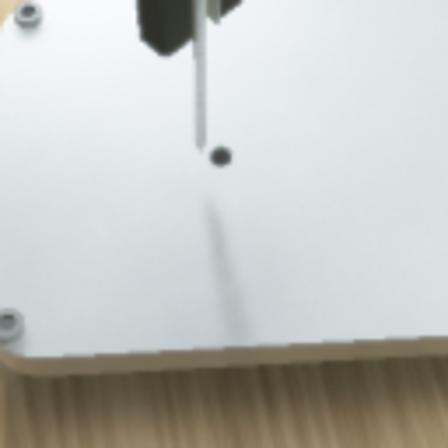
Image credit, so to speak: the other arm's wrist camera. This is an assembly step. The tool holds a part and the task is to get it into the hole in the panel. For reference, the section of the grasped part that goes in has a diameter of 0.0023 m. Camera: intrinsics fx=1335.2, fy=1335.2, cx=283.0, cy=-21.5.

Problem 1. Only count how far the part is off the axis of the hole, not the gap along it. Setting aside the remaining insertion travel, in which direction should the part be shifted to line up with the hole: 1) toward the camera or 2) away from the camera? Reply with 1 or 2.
2
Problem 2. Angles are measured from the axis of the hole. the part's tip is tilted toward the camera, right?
yes
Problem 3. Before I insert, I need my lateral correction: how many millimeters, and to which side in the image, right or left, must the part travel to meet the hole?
3.5 mm, right
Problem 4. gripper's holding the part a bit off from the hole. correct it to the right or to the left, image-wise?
to the right
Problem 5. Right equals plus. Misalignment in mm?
-3.5 mm
